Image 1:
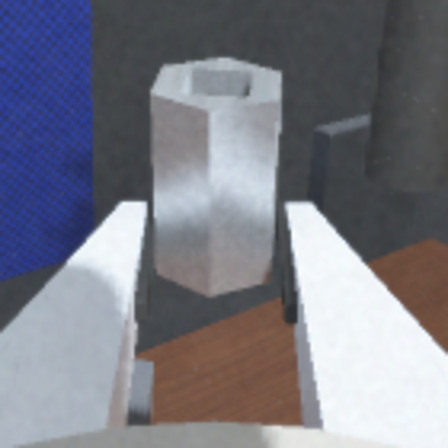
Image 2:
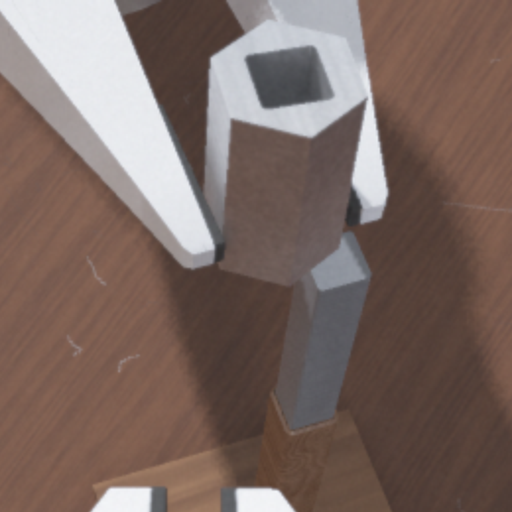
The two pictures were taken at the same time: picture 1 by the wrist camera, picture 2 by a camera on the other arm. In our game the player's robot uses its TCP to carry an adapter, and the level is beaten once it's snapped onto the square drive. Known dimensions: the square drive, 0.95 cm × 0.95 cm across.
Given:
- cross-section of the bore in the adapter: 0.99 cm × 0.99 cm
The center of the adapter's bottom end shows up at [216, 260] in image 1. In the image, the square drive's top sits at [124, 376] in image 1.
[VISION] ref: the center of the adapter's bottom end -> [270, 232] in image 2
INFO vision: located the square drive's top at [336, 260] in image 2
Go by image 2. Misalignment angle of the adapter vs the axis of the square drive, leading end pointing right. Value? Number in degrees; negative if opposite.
1

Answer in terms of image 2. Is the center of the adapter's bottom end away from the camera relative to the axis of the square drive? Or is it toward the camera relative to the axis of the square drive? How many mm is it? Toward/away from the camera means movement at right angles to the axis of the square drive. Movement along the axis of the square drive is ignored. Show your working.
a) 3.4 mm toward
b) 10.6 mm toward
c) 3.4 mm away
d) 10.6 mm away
Image 2: leading end at [270, 232], square drive at [336, 260]
Image 1: leading end at [216, 260], square drive at [124, 376]
Let g be the gap along the axis, d the offset away from image 2's camera, and s the offset to the right in image 2
s ≈ -11.0 mm
In image 2 it looks 2.2 mm out along the axis: 0.55 g + 0.84 d + 0.04 s = 2.2
In image 1 it looks 18.4 mm out along the axis: 0.81 g - 0.48 d + 0.34 s = 18.4
Solving: g = 21.0 mm, d = -10.6 mm
So: b

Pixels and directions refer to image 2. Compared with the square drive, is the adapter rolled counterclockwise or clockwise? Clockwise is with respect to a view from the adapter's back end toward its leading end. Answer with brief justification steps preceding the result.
Across its leading end, its midline runs from [211, 242] to [329, 221]
Matched to the square drive, that would run from [212, 246] to [327, 217]
So it's rolled about 5° clockwise
So: Clockwise

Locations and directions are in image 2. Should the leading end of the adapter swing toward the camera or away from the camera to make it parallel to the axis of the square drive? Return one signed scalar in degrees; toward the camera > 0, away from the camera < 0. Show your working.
If it were straight, the adapter would be seen about 34° from end-on
It's seen about 39° from end-on
Its back end leans 39 - 34 = 5° away from the camera, so its leading end points toward the camera
So: -5
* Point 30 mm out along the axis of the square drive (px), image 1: [124, 218]
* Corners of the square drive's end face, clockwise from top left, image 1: [100, 358], [154, 361], [149, 394], [92, 392]
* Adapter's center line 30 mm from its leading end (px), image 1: [218, 92]
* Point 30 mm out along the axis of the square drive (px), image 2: [360, 150]
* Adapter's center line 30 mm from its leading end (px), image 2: [288, 86]
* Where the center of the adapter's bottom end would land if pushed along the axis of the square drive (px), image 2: [260, 303]
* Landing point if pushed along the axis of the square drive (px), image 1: [211, 366]

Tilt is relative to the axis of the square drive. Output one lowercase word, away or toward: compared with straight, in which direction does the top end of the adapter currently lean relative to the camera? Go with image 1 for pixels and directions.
toward

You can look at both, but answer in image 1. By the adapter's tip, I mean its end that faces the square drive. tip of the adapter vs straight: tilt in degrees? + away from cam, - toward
+5°
